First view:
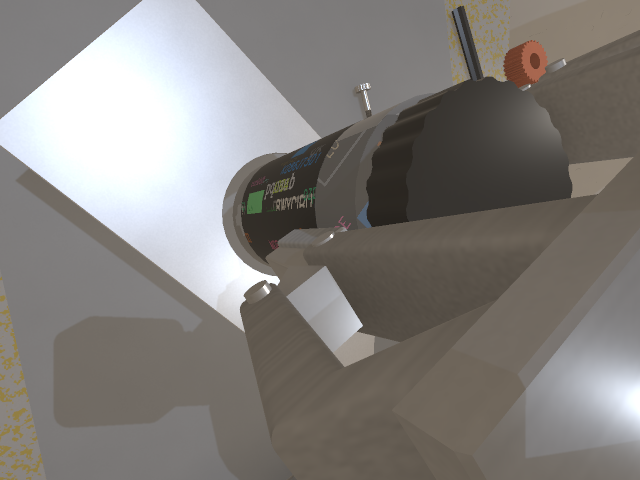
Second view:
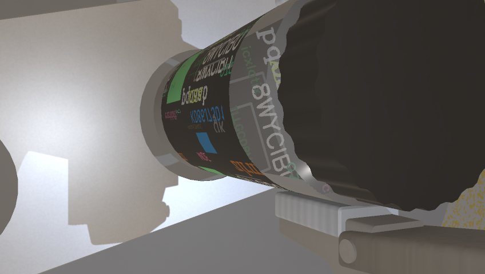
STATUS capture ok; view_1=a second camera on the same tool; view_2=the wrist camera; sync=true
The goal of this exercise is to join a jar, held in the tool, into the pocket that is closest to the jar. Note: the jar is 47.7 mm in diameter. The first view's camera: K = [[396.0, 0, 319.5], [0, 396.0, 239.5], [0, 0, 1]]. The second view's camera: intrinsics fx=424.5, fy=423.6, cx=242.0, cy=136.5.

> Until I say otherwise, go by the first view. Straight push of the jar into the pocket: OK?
Yes. It's lined up and straight, so slide it straight in.
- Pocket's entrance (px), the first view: (284, 214)
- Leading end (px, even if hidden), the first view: (284, 215)
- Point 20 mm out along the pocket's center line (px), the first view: (301, 213)
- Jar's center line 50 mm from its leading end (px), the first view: (339, 210)
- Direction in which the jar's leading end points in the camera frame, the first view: [-0.45, -0.03, 0.90]
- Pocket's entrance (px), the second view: (206, 115)
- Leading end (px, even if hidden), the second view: (209, 112)
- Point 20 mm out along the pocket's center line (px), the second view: (223, 113)
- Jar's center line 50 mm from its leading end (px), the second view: (263, 105)
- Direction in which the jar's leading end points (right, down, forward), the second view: [-0.40, 0.00, 0.91]
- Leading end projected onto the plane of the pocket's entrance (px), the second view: (207, 113)
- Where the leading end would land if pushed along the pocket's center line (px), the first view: (282, 215)
